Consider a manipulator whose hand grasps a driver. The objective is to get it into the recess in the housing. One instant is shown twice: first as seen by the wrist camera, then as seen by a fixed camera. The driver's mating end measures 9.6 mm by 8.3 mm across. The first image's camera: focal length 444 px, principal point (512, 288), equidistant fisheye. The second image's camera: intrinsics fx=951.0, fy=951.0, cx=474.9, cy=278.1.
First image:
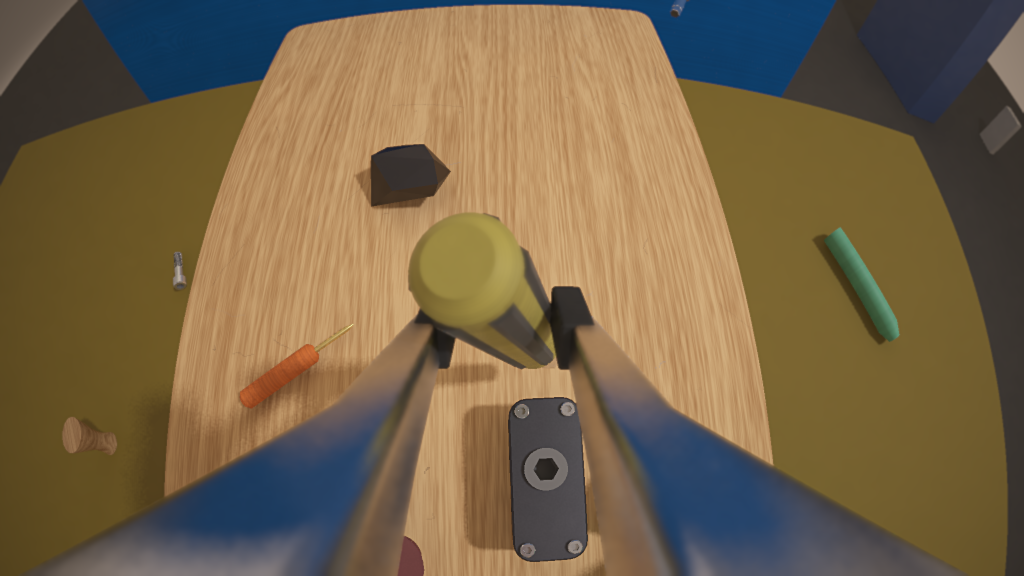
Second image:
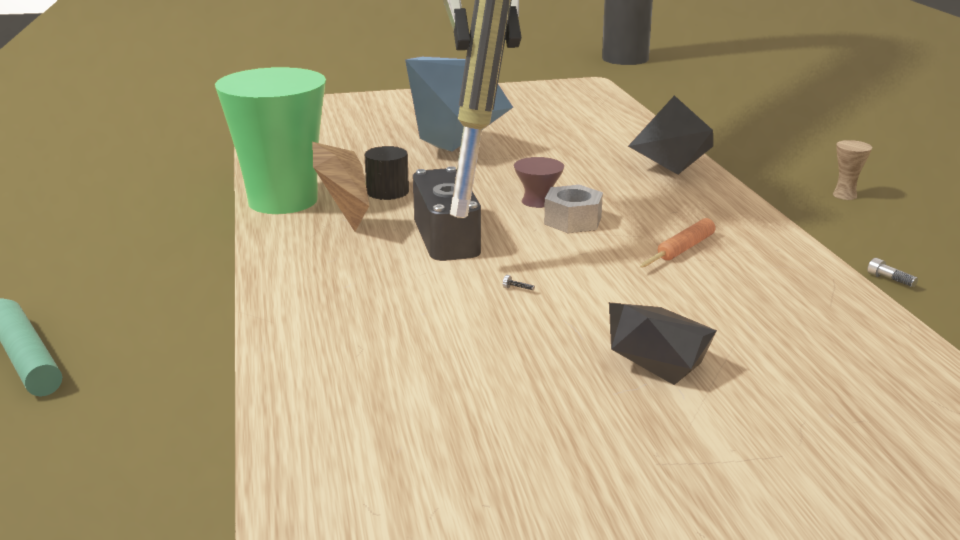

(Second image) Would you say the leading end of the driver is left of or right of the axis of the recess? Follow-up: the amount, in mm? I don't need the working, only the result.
Right, 5.6 mm
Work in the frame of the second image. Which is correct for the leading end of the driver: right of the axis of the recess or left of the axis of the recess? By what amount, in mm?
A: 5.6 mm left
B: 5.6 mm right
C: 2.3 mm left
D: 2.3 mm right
B
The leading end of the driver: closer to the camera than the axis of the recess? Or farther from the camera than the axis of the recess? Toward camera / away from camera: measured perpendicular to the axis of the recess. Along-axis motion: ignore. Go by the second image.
Closer
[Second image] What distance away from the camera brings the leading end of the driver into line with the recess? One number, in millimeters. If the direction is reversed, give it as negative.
44.6
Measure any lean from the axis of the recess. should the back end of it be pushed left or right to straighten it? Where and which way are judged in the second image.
left
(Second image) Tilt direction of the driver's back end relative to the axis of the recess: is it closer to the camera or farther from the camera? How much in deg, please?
Farther, 10°
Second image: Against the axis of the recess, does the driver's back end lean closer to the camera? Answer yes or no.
No
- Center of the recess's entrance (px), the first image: (546, 469)
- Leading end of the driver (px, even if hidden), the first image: (549, 358)
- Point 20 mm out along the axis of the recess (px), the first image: (551, 469)
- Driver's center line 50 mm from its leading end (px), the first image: (532, 341)
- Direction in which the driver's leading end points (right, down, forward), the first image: [0.18, 0.26, 0.95]
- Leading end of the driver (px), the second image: (458, 215)
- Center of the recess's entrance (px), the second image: (448, 188)
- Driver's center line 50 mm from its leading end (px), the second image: (473, 122)
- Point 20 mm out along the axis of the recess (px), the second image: (447, 155)
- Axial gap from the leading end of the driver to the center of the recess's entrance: 2.5 mm
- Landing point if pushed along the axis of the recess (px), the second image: (458, 220)
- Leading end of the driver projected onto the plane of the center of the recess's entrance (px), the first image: (548, 360)
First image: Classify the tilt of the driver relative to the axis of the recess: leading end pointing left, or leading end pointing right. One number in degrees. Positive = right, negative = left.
11
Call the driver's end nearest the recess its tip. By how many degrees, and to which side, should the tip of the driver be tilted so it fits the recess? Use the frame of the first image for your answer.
11° to the left
